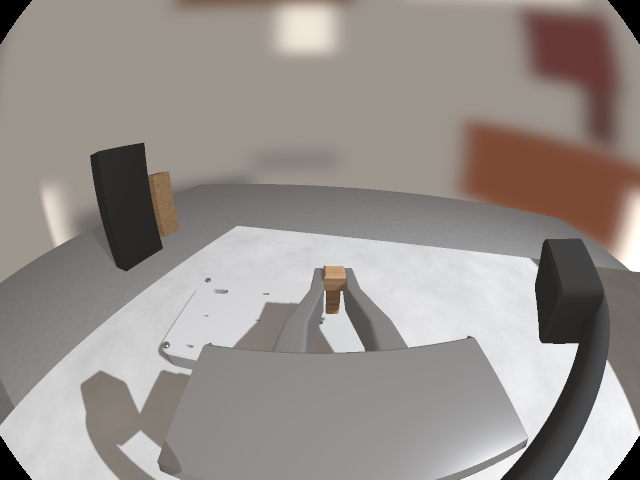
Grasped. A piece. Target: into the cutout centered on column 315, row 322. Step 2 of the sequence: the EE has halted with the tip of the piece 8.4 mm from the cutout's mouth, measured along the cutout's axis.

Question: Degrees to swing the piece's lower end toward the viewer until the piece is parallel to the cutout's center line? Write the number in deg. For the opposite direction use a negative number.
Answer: 2.1

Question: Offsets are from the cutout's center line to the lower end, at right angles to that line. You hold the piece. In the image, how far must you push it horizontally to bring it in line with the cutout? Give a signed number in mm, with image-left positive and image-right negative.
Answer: +10 mm

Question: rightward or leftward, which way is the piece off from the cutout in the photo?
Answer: rightward
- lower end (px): (332, 312)
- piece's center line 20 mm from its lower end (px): (333, 287)
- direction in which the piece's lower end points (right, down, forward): [-0.01, 0.90, 0.44]
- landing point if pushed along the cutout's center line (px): (331, 322)
